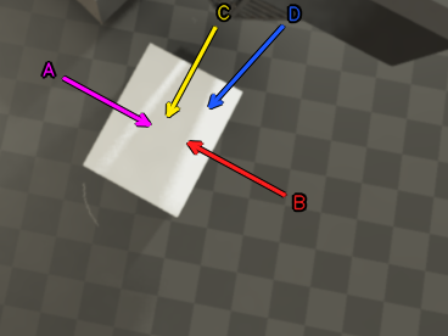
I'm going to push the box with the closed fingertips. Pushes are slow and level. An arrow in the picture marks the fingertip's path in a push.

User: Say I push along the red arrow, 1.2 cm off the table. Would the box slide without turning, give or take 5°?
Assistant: Yes

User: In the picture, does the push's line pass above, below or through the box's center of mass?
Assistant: Through it

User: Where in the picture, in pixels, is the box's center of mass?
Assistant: [161, 129]

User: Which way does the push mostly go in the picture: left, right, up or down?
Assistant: left

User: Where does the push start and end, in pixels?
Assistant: From [284, 194] to [189, 143]
